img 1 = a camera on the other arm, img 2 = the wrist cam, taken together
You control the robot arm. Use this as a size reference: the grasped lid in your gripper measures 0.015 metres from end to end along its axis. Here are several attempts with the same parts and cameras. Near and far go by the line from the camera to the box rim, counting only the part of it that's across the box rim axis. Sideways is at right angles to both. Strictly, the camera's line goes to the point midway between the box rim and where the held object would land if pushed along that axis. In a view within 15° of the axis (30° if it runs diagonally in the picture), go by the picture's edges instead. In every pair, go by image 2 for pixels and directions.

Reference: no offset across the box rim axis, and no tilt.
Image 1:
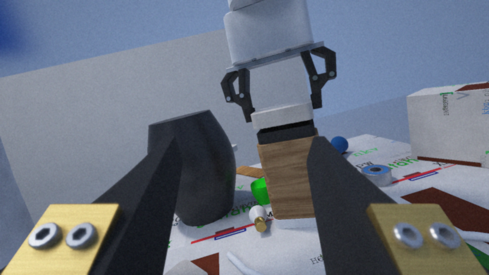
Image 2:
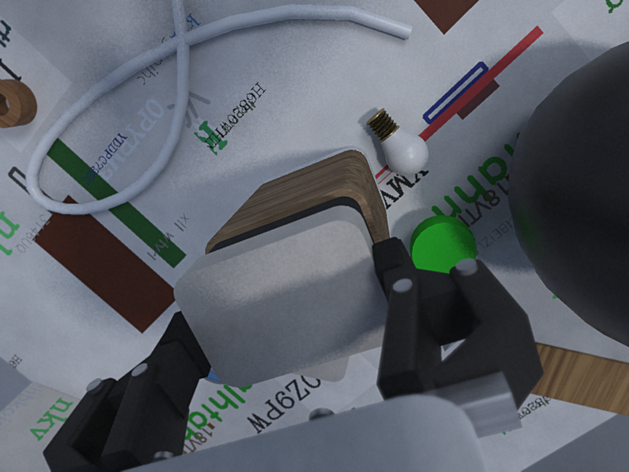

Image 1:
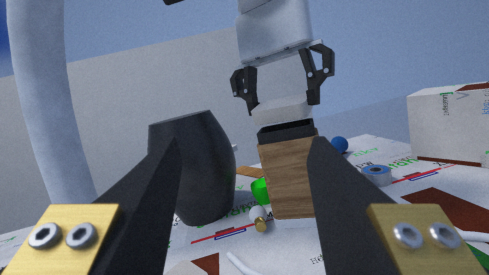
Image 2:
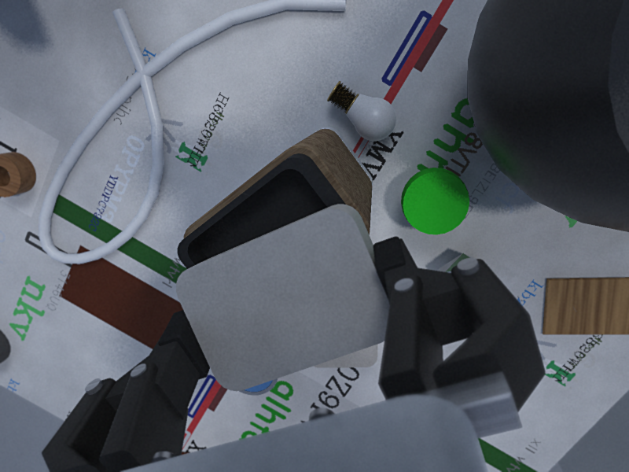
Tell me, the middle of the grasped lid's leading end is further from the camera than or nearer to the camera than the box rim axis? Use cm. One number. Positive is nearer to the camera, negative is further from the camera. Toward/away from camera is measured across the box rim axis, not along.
-0.52
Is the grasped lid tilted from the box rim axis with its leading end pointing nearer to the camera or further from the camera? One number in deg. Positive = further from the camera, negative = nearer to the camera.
4.8
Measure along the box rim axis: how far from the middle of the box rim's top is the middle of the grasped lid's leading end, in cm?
0.88 cm
